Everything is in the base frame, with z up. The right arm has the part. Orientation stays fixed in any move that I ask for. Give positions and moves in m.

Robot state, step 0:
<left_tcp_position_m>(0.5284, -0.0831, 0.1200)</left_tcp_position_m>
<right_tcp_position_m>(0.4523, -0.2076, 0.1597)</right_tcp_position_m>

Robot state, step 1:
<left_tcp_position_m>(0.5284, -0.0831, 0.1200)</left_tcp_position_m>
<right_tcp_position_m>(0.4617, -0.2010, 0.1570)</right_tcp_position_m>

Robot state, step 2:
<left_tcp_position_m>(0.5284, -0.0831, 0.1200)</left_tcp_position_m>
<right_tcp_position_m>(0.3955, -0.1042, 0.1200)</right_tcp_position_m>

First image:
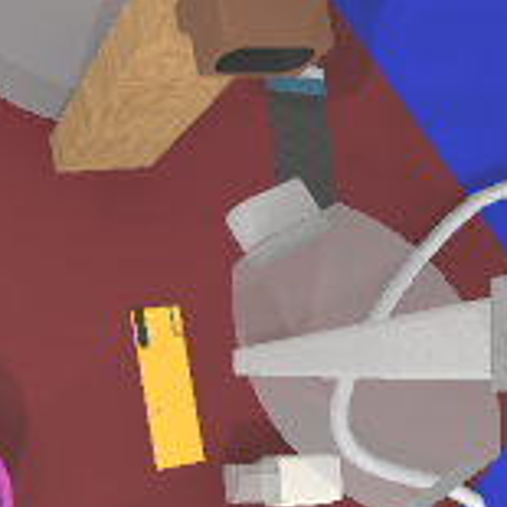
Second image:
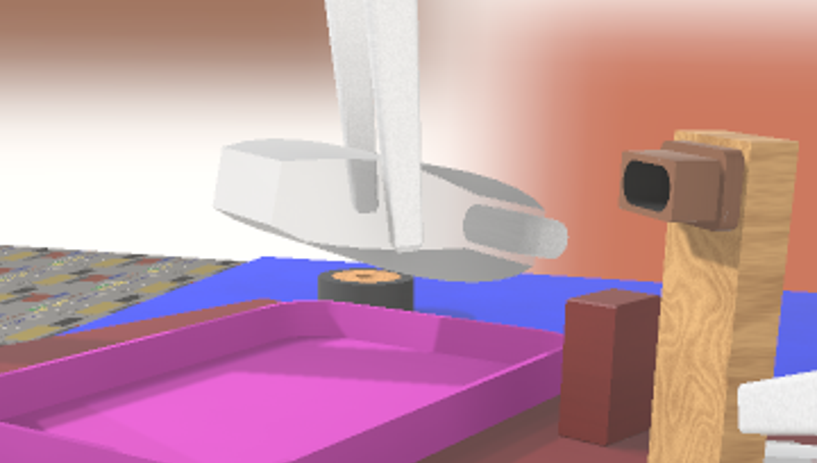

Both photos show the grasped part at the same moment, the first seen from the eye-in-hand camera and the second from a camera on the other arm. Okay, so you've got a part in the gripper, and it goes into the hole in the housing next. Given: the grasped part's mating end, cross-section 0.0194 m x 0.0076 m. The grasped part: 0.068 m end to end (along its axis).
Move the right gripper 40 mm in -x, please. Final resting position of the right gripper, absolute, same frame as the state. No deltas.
(0.3555, -0.1042, 0.1200)
